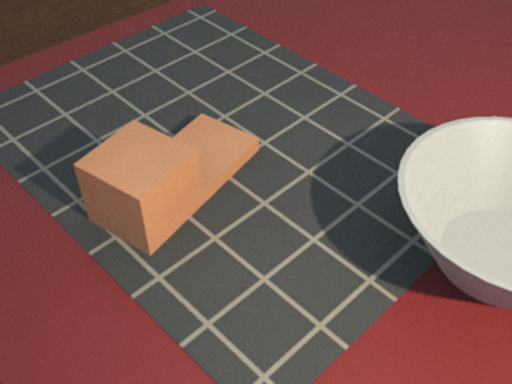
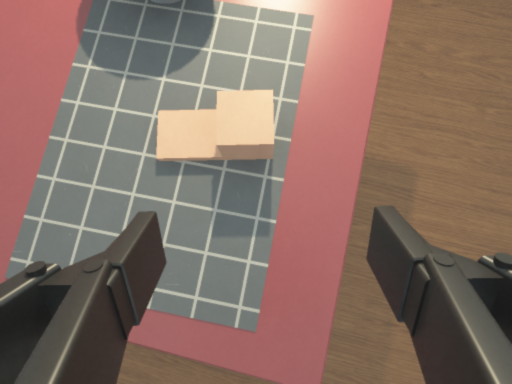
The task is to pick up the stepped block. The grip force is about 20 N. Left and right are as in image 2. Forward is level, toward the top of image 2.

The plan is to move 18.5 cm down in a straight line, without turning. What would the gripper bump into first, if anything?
The table
